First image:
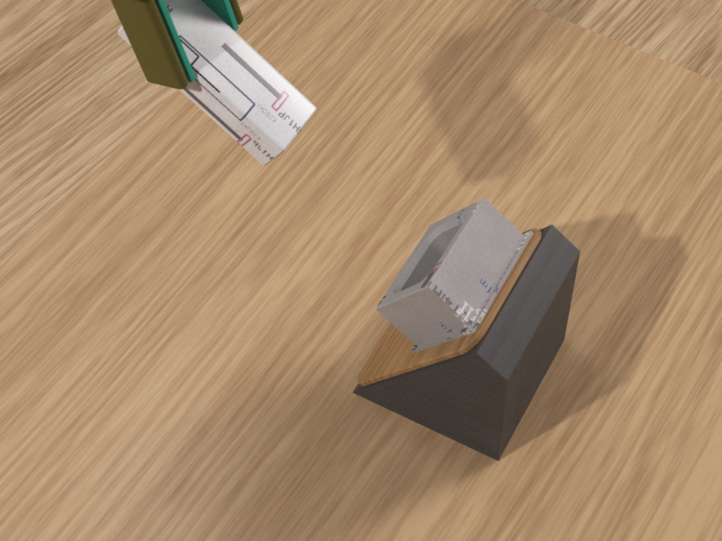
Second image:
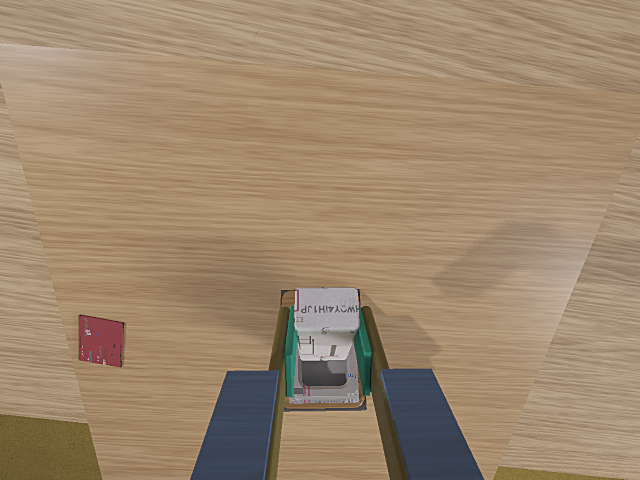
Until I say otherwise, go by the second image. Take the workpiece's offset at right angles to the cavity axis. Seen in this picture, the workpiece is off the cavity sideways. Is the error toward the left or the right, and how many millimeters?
Toward the left, 1.8 mm

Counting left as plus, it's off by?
1.8 mm

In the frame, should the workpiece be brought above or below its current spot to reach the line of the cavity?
Below
